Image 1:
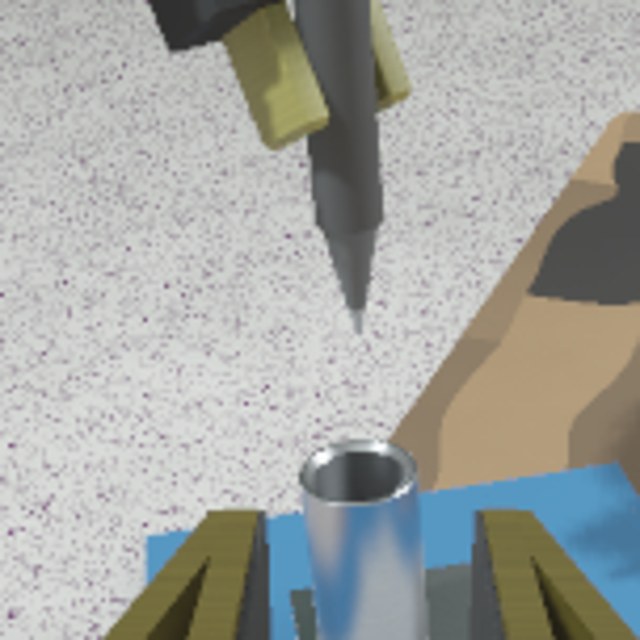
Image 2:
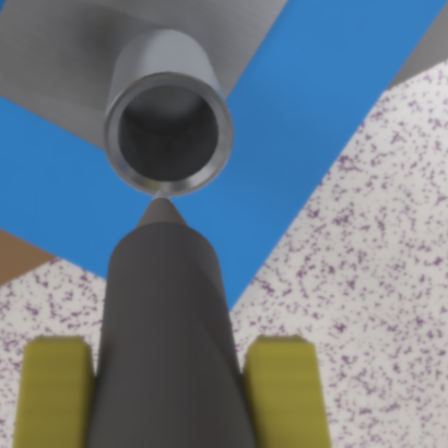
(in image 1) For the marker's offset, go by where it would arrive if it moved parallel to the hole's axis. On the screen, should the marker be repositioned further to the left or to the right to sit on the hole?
It should be repositioned further to the left.
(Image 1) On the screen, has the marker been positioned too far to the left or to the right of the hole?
It has been positioned too far to the right.
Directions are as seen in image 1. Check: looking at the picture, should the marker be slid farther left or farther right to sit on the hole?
Farther left
